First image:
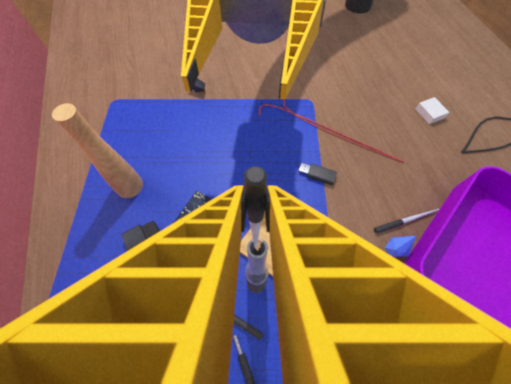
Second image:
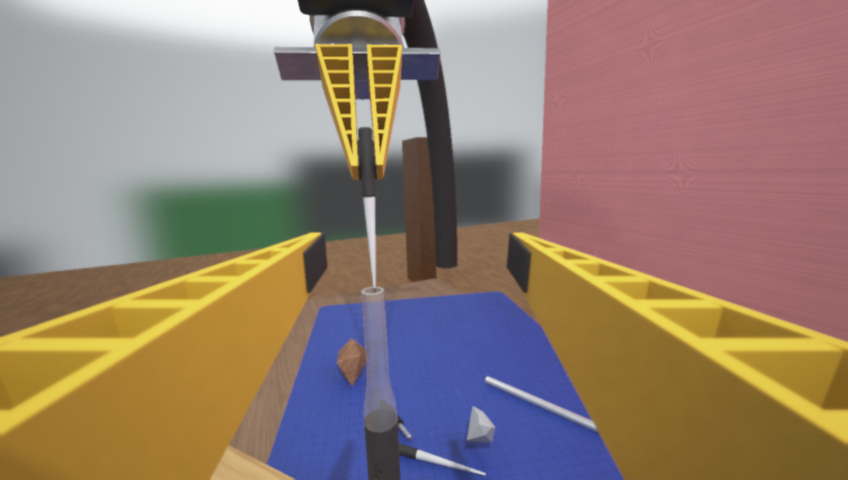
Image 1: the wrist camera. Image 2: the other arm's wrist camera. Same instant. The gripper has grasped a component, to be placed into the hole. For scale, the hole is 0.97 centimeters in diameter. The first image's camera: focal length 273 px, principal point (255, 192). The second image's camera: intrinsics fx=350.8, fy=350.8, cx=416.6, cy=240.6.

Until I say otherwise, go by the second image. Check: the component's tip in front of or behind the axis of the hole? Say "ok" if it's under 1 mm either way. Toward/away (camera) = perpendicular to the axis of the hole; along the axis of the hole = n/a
ok
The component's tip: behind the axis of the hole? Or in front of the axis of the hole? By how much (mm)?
behind, 0.1 mm
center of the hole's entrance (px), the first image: (257, 247)
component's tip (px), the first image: (255, 247)
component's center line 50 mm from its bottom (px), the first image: (255, 217)
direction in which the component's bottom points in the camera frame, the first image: [0.00, 0.44, 0.90]
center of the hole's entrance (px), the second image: (372, 290)
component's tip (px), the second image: (374, 287)
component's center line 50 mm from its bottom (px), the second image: (369, 199)
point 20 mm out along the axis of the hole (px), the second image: (370, 256)
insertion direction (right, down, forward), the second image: [0.03, 0.98, 0.20]
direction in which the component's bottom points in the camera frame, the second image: [0.03, 0.98, 0.20]
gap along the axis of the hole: 1.5 mm
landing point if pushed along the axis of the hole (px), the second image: (374, 290)
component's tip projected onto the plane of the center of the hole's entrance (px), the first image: (255, 247)
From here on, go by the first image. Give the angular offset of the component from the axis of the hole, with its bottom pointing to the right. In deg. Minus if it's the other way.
0
